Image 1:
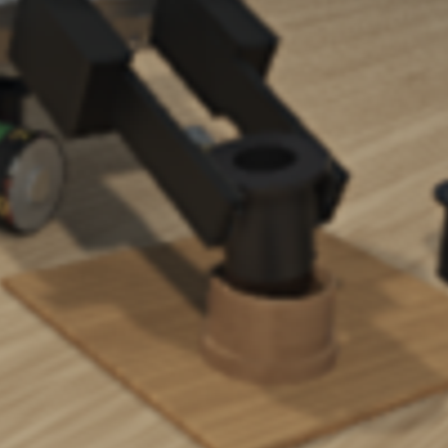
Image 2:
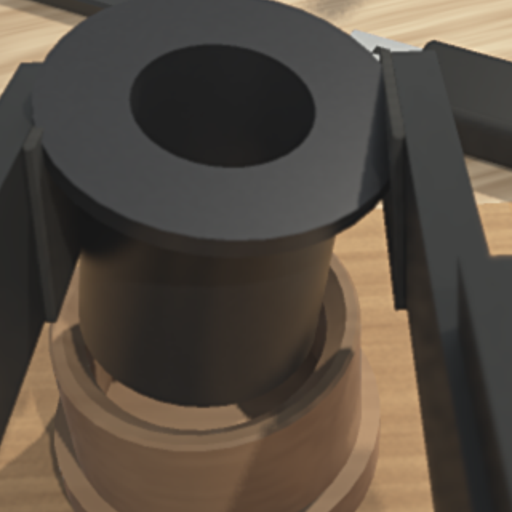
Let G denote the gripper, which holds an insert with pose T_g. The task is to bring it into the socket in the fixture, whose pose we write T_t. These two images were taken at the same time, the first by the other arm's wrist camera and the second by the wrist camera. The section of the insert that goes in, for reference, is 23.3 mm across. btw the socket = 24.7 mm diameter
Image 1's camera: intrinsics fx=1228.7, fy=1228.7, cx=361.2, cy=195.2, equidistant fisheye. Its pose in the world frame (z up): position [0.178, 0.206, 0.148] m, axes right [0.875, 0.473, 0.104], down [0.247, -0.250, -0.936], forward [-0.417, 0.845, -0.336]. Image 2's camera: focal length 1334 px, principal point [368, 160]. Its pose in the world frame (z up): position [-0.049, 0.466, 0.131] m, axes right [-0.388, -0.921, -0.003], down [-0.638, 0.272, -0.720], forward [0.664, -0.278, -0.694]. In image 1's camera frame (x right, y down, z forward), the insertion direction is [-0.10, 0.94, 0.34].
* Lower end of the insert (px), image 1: [270, 258]
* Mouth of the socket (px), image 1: [274, 275]
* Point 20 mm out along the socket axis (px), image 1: [280, 200]
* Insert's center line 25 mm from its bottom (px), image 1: [265, 167]
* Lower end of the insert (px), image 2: [199, 310]
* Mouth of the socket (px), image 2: [205, 316]
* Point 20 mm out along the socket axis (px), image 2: [186, 176]
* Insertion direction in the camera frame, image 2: [0.00, 0.72, 0.69]
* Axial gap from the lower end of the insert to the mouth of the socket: 3.8 mm
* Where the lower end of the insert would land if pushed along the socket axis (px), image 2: [202, 334]
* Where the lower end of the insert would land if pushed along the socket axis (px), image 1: [269, 272]
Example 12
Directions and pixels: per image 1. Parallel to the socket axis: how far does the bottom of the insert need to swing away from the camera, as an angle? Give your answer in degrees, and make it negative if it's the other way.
-6
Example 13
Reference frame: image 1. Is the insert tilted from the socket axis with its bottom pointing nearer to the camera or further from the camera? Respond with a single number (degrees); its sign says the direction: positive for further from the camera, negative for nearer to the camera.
6
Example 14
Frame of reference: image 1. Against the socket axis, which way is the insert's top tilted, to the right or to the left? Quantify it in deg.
Left, 7°
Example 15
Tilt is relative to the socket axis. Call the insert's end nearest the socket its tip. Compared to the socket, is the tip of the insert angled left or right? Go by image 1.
Right.
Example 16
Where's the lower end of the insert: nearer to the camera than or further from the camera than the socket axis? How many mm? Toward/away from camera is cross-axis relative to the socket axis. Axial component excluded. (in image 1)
Further, 1.8 mm
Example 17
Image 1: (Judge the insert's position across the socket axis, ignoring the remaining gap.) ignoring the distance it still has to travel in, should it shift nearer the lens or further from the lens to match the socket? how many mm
nearer the lens, 1.8 mm
